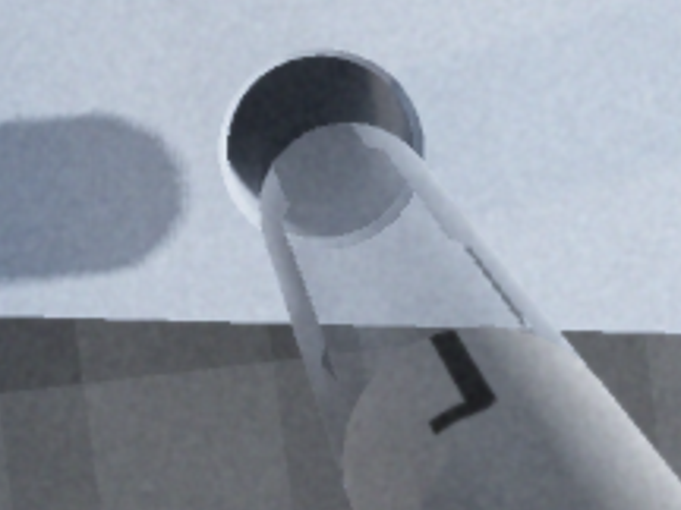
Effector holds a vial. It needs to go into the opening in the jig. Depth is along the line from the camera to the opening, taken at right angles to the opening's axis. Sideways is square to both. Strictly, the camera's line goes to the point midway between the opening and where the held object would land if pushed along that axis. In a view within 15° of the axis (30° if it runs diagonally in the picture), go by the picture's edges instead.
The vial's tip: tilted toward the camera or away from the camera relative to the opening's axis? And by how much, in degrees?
Away, 0.6°

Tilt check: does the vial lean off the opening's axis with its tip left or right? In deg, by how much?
Right, 0.8°

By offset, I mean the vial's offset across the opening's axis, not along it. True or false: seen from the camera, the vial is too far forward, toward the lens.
False

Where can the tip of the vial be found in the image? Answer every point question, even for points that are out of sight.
[347, 207]

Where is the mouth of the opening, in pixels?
[321, 149]

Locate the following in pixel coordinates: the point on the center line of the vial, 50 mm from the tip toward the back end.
[464, 425]

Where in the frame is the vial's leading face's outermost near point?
[306, 139]

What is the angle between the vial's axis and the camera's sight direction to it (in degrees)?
20.7°

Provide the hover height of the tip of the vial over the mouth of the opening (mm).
14 mm

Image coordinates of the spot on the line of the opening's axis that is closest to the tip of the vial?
[342, 185]

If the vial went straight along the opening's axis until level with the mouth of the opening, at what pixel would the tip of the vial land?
[325, 170]
